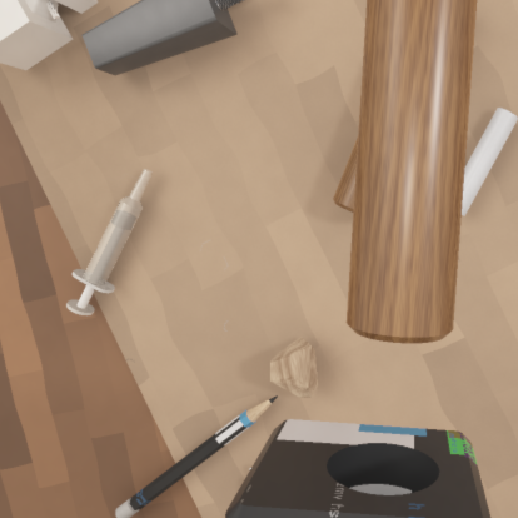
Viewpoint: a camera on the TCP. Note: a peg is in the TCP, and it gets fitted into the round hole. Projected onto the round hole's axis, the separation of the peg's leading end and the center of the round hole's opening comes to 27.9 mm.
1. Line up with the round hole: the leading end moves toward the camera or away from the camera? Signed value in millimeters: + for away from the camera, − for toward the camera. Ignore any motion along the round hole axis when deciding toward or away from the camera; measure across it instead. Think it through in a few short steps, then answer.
Leading end at [399, 331], round hole at [383, 466]
Gap along the axis ≈ 27.9 mm
Pushed straight in, it lands at [390, 462]
Its miss has a component of 4.7 px away from the camera
Scale that way ≈ 2.17 px/mm
Offset = 4.7 / 2.17 = 2.2 mm
=> -2.2
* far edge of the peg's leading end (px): [399, 322]
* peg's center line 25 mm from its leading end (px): [407, 212]
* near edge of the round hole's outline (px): [381, 495]
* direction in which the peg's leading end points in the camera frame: [-0.07, 1.00, 0.05]
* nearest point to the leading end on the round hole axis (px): [392, 333]
